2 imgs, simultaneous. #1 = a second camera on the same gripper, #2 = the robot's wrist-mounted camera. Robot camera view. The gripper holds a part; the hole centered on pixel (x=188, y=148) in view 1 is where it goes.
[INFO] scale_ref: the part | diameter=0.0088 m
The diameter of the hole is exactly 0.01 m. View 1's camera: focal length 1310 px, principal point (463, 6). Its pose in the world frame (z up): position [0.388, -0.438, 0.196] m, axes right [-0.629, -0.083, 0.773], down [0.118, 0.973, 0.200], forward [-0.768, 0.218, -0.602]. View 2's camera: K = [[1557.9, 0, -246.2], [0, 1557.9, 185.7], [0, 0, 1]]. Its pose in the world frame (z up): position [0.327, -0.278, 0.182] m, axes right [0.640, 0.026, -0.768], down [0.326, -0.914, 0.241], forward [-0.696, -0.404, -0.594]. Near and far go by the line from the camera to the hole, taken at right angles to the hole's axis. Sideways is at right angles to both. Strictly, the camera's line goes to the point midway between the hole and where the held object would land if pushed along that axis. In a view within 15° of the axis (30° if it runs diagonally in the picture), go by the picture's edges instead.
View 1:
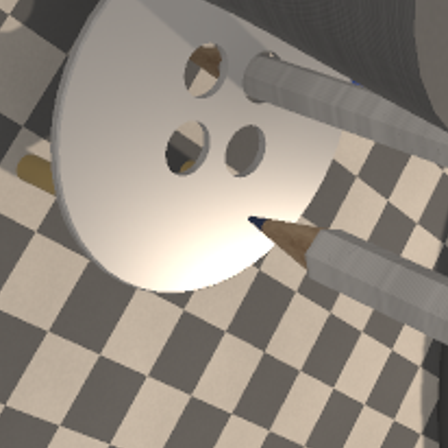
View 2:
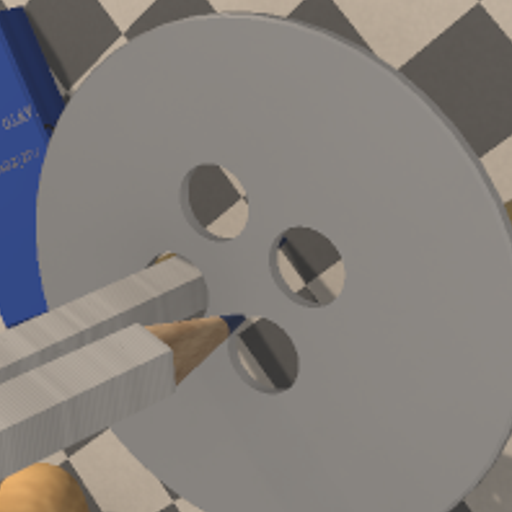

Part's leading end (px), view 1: (250, 218)
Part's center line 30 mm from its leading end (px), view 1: (386, 281)
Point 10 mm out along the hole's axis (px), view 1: (225, 163)
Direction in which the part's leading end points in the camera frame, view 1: [-0.77, -0.22, 0.60]
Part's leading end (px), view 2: (241, 317)
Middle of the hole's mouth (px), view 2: (306, 267)
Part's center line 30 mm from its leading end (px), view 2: (56, 405)
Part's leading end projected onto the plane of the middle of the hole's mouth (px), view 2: (362, 257)
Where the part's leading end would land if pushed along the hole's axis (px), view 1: (157, 177)

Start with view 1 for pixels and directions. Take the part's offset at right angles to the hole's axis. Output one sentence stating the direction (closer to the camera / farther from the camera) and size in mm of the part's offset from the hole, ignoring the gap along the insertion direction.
The part is 4 mm closer to the camera.

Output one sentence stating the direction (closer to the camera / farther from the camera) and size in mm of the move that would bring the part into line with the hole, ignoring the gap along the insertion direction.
Move it 4 mm farther from the camera.

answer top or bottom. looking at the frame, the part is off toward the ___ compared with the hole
bottom

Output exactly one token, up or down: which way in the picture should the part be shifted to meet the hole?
up

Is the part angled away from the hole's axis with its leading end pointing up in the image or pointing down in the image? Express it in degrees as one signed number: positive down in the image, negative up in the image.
-1
